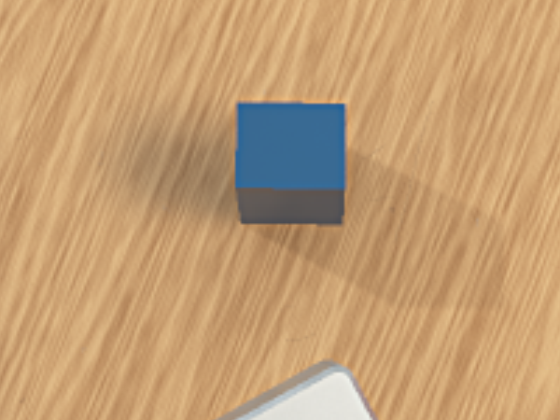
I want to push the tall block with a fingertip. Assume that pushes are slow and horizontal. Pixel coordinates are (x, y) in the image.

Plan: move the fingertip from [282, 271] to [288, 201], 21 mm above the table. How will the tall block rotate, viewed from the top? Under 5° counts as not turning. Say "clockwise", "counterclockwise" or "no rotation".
no rotation
